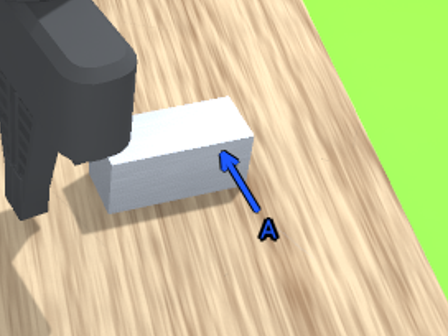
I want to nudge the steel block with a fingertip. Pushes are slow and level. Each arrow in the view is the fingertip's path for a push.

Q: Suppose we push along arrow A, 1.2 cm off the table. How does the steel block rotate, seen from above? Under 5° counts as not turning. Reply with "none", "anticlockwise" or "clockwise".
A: anticlockwise

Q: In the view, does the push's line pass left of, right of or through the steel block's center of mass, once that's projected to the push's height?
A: Right of it

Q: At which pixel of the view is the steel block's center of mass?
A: (169, 154)

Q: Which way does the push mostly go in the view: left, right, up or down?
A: up

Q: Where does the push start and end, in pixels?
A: From (256, 209) to (223, 154)
